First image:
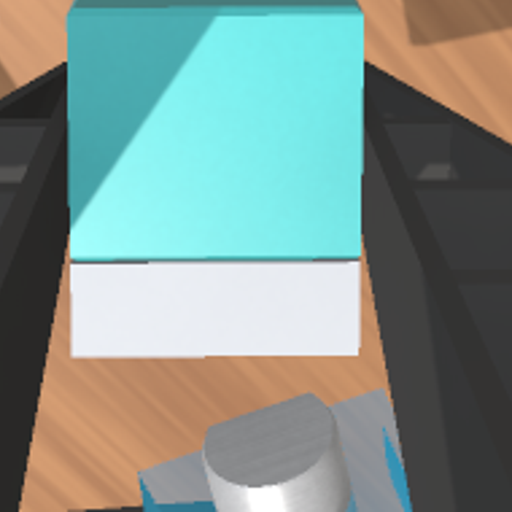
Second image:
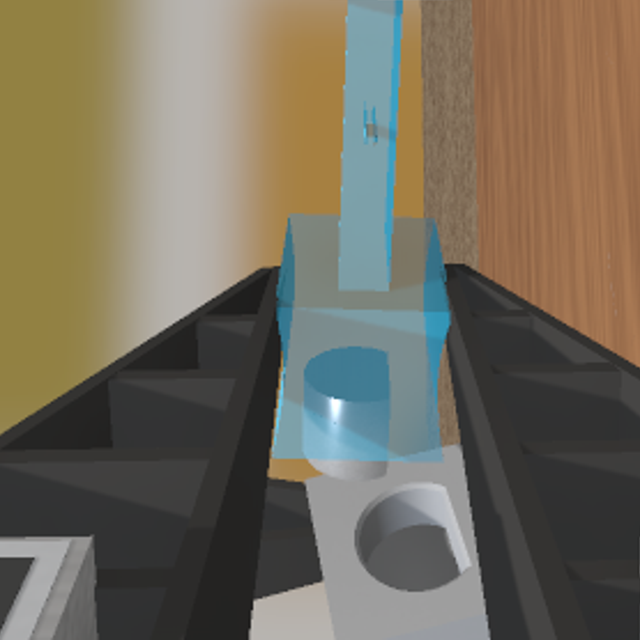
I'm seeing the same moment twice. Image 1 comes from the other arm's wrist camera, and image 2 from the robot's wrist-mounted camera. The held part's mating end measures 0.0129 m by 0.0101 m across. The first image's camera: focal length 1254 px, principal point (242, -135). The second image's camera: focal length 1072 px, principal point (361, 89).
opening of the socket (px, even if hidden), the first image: (215, 289)
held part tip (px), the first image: (268, 434)
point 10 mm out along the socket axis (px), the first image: (215, 387)
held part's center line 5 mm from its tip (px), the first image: (279, 476)
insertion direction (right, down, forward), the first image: [0.00, -0.99, -0.13]
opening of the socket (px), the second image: (417, 534)
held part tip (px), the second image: (355, 450)
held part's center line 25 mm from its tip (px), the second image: (362, 260)
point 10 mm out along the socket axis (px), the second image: (411, 478)
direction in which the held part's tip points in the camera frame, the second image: [-0.04, 0.97, 0.26]
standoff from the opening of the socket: 11.4 mm
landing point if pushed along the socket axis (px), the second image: (365, 513)
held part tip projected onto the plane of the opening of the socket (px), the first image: (268, 318)

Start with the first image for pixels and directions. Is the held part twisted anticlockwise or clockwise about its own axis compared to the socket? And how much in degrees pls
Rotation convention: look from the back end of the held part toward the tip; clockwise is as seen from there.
10.3° clockwise

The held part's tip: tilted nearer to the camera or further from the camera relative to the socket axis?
nearer

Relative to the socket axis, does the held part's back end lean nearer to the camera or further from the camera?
further

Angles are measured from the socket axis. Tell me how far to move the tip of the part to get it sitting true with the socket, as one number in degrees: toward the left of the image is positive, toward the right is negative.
-12.2°

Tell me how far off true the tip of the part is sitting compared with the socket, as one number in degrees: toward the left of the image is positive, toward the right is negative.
12.2°

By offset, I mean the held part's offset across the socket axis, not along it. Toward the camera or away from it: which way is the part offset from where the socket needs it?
Toward

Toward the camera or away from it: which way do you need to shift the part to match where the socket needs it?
Away
